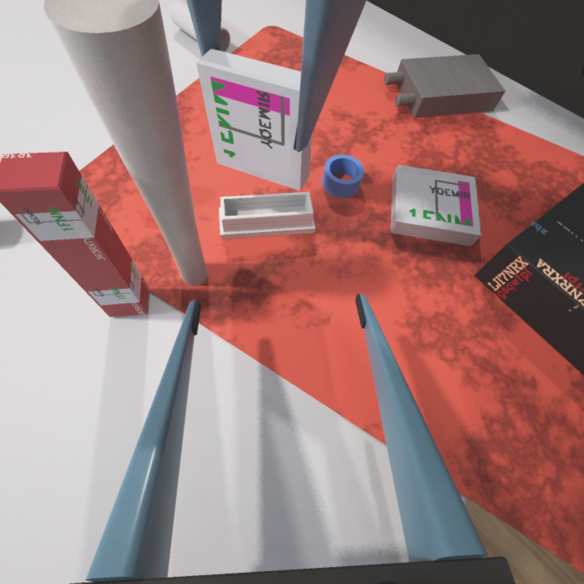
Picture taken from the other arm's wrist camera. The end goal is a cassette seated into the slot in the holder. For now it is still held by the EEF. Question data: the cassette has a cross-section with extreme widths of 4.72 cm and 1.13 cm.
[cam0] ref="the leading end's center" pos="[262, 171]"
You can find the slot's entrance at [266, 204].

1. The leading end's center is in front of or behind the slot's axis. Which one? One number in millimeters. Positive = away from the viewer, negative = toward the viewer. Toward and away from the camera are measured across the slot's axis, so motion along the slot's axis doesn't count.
+0.4

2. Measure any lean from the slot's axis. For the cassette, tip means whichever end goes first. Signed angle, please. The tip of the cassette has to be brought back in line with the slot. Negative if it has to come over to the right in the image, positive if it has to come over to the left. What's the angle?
3°

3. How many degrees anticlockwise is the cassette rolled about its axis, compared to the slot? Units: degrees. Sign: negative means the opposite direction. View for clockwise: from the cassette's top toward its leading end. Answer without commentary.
-33

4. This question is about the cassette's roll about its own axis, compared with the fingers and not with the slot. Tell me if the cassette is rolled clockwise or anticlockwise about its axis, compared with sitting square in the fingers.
anticlockwise

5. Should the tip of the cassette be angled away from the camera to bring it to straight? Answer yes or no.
yes

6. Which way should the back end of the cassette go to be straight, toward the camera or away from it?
Toward the camera, by 3°.

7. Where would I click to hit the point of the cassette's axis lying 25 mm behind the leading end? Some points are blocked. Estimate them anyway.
[259, 127]

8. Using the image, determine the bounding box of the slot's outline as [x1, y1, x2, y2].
[223, 194, 309, 216]

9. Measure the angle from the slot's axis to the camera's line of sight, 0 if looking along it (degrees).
41°

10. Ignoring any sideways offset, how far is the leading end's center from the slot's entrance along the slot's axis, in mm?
25.3 mm

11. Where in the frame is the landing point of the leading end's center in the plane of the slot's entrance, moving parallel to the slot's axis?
[262, 204]

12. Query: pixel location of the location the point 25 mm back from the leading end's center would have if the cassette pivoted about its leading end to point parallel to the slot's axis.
[262, 130]

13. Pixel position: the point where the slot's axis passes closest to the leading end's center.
[267, 172]
